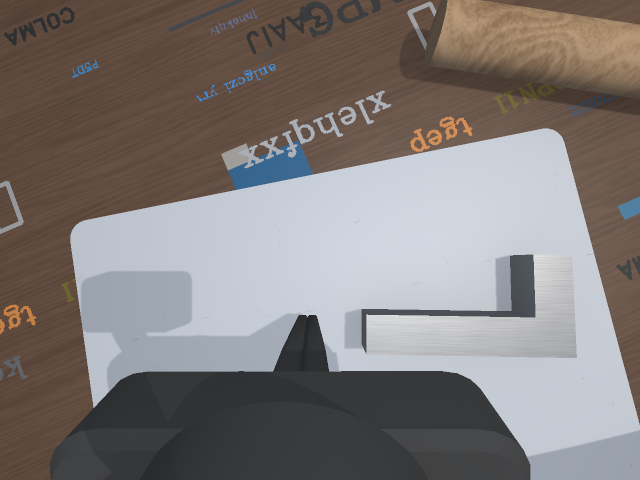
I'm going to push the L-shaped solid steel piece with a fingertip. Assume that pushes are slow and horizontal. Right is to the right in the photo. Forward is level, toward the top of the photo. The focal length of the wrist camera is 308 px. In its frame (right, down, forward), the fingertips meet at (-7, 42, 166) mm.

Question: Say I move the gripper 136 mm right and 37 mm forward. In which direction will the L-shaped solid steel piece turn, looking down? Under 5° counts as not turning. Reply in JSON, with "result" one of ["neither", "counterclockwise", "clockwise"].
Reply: {"result": "clockwise"}

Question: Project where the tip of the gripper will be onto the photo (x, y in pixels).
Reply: (557, 250)
